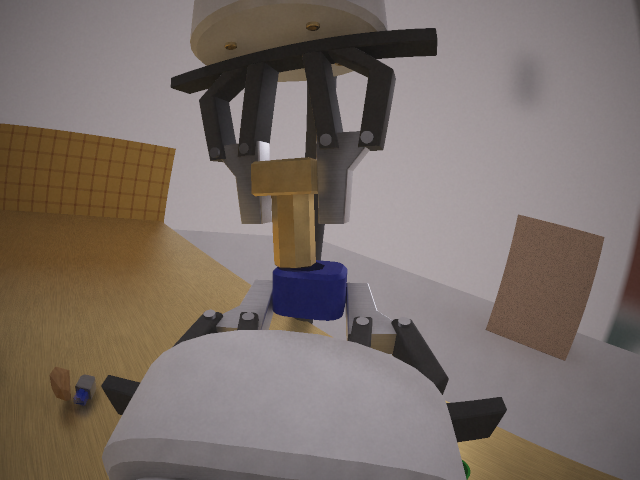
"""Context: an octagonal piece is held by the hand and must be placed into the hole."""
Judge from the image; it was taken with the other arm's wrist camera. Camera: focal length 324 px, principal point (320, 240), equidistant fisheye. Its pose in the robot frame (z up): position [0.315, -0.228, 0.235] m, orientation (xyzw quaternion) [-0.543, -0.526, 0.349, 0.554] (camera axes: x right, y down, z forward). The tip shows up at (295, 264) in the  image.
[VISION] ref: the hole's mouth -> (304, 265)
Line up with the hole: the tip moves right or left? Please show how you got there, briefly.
Tip at (295, 264), hole at (304, 265)
Gap along the axis ≈ 0.7 mm
Pushed straight in, it lands at (295, 266)
Its miss has a component of 9.4 px left
Scale that way ≈ 2.41 px/mm
Offset = 9.4 / 2.41 = 3.9 mm
So: Right
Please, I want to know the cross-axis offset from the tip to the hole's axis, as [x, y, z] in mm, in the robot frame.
[-1.3, 4.1, 0.7]
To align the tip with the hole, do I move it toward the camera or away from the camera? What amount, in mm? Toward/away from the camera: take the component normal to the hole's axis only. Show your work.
Tip at (295, 264), hole at (304, 265)
Gap along the axis ≈ 0.7 mm
Pushed straight in, it lands at (295, 266)
Its miss has a component of 1.2 px toward the camera
Scale that way ≈ 0.63 px/mm
Offset = 1.2 / 0.63 = 1.9 mm
So: 1.9 mm away
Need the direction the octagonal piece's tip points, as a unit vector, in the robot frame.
[0.05, 0.23, -0.97]
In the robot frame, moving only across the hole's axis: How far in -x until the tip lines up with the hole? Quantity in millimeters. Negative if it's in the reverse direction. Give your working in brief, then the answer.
Move right ≈ 3.9 mm, along [0.15, 0.98, 0.16]
Move away from the camera ≈ 1.9 mm, along [-0.99, 0.15, 0.02]
x: 3.9 × 0.15 + 1.9 × -0.99 = -1.3 mm
So: 1.3
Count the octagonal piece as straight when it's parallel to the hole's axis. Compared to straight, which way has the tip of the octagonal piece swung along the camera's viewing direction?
Toward the camera
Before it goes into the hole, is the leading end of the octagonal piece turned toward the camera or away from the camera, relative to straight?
toward
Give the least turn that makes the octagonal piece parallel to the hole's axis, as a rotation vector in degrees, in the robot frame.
[-4, 3, 0]
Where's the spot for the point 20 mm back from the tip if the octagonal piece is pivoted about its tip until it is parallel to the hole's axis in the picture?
(296, 216)
